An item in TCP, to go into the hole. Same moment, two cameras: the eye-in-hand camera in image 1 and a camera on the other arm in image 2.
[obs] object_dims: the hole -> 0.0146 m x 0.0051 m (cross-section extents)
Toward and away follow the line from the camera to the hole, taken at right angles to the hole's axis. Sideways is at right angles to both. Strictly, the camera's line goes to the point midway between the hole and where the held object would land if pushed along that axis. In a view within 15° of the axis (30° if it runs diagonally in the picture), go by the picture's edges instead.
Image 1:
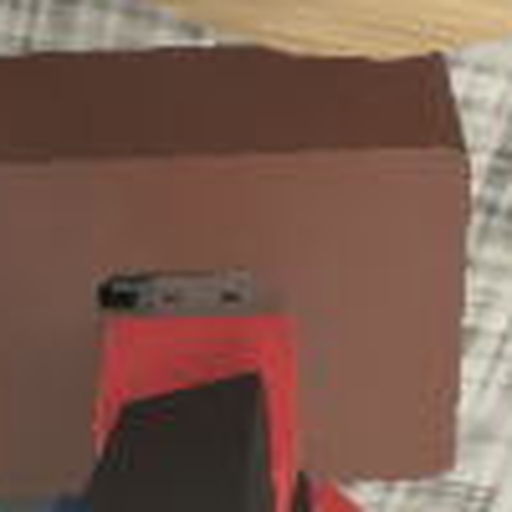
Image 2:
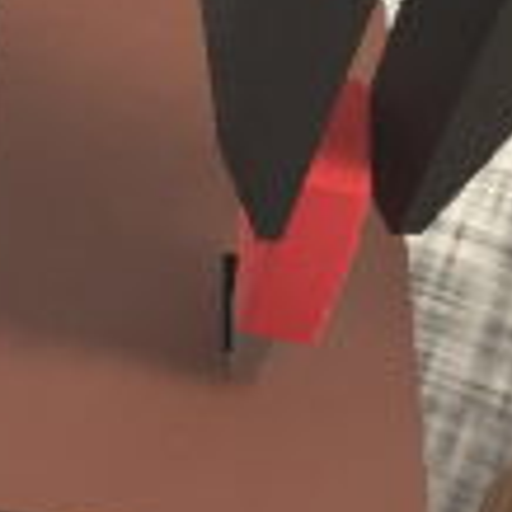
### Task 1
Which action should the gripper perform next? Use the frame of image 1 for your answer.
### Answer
Move the item 4.2 mm left and 0.9 mm to the far side. Then slide it straight in.
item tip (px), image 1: (203, 288)
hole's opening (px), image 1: (164, 290)
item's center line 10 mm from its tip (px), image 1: (201, 351)
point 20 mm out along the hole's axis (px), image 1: (156, 427)
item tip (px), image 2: (253, 331)
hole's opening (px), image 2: (247, 304)
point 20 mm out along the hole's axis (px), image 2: (294, 171)
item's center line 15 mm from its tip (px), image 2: (291, 234)
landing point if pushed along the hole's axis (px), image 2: (252, 334)
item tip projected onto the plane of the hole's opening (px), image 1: (203, 285)
